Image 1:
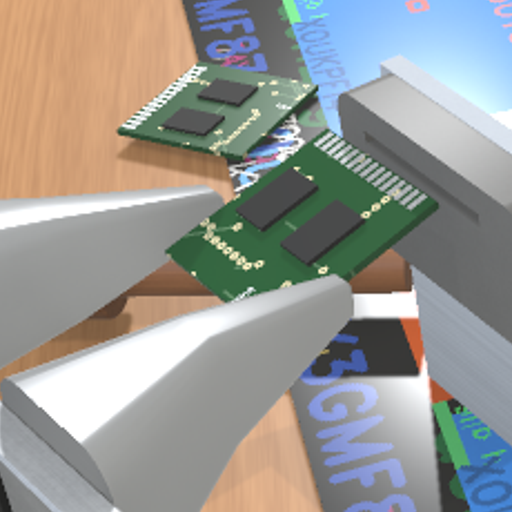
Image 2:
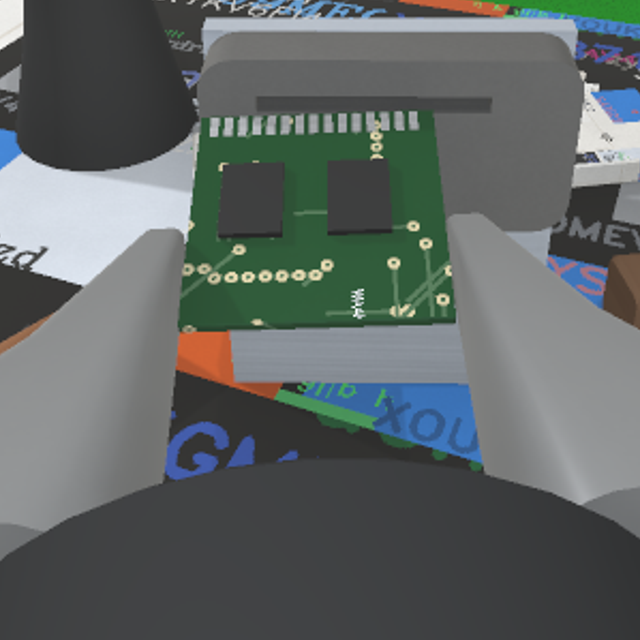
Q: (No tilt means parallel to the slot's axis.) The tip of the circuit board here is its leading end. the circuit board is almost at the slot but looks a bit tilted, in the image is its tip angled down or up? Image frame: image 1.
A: its tip is angled up.
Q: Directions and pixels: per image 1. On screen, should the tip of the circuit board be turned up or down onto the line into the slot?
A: down
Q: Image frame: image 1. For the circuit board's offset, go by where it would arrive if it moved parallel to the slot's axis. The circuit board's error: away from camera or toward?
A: Away from the camera.
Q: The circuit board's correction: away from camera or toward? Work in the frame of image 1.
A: Toward the camera.
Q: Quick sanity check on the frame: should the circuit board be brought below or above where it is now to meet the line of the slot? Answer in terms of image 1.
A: Below
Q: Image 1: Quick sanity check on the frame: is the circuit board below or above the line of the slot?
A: Above
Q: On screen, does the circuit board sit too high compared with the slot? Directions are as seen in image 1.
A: Yes
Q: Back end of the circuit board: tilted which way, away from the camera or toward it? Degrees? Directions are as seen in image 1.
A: Away from the camera, 8°
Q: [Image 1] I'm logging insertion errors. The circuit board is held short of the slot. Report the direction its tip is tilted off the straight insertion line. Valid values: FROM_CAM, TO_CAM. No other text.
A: TO_CAM
